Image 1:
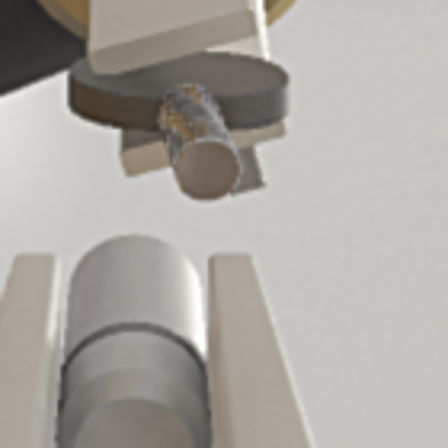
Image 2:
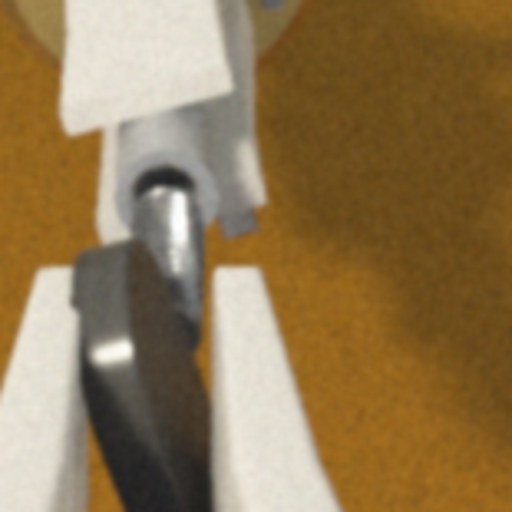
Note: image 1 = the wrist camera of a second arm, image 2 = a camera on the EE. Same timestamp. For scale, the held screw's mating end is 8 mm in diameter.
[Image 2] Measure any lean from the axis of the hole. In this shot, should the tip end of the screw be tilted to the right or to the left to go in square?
It should be tilted to the left.
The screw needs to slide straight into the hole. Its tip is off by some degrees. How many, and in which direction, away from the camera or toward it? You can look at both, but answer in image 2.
5 degrees, toward the camera.
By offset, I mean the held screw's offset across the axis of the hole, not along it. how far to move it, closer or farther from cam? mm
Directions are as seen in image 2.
farther, 8.8 mm
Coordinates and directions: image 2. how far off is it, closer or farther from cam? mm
closer, 8.8 mm
